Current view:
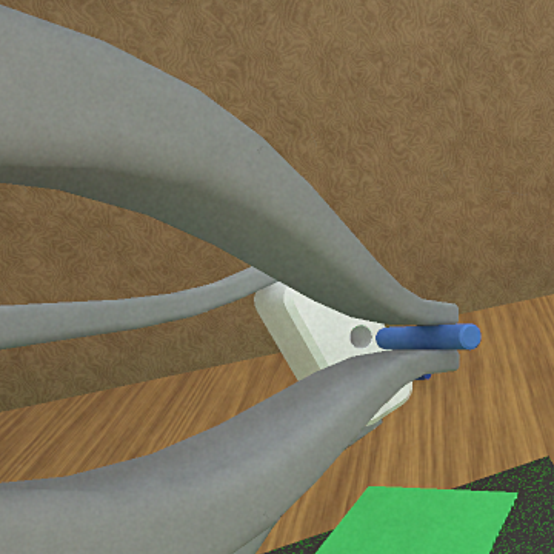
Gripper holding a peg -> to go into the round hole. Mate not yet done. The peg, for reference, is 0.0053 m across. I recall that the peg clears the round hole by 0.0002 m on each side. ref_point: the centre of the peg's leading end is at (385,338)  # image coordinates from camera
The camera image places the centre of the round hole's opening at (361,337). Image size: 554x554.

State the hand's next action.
Shift the peg 1 mm towards the camera. Then guide it straight in.
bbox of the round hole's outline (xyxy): [350, 325, 372, 348]
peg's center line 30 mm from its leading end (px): (457,337)
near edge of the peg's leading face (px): (376,338)
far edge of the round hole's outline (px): (372,337)
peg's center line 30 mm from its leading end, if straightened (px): (457,340)
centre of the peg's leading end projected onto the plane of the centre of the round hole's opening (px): (365,338)
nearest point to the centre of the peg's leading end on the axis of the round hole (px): (380,337)
